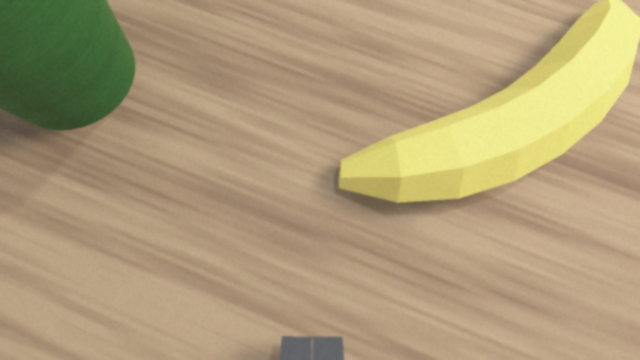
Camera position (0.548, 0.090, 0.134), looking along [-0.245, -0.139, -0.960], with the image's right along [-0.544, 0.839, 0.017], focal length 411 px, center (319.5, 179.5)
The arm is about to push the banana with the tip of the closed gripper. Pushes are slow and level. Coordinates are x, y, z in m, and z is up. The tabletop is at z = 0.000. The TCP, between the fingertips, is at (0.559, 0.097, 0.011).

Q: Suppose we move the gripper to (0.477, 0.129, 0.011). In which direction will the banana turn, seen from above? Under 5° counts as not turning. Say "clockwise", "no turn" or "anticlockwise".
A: no turn
